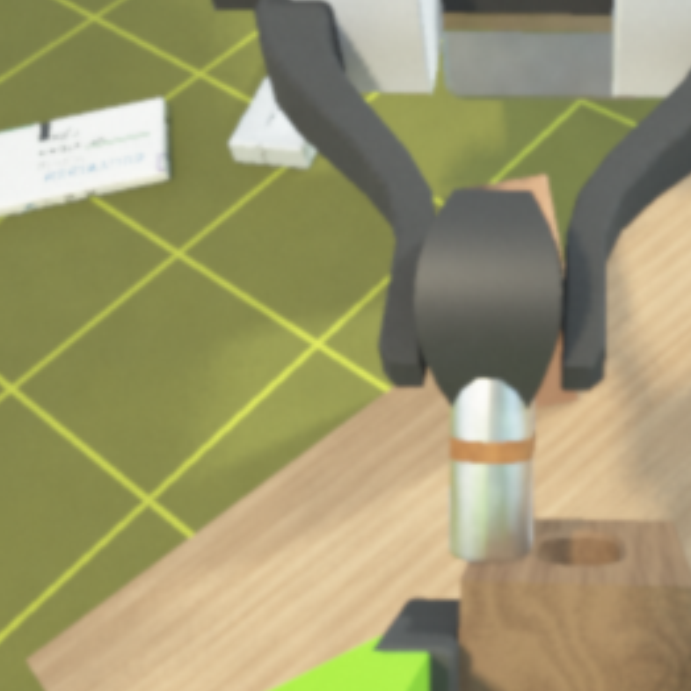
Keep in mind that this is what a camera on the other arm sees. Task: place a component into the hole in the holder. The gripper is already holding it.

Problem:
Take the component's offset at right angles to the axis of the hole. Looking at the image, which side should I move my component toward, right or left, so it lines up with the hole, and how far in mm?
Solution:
Right, 9 mm
